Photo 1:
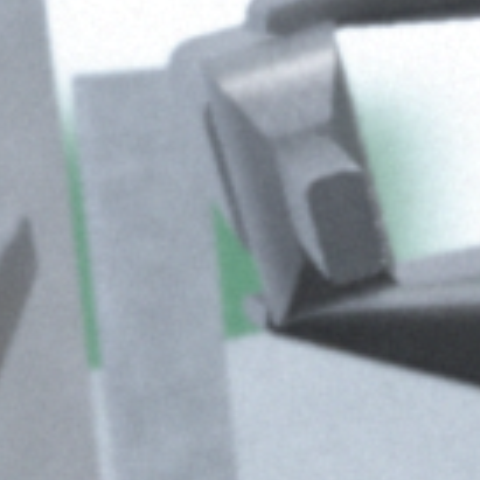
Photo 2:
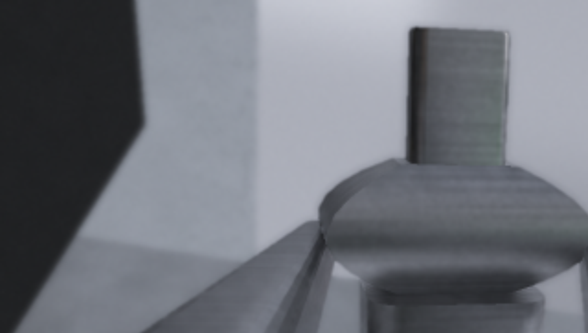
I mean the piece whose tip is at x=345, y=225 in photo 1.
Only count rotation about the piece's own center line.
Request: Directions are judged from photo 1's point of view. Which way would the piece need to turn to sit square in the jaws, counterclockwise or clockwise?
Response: Clockwise

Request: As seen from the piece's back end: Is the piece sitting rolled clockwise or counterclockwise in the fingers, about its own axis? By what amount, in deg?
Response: Clockwise, 15.1°

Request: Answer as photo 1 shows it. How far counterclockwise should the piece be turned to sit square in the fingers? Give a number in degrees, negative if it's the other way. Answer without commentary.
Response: -15.1

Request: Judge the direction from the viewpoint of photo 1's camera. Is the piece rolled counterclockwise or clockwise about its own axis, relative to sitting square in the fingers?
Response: Counterclockwise
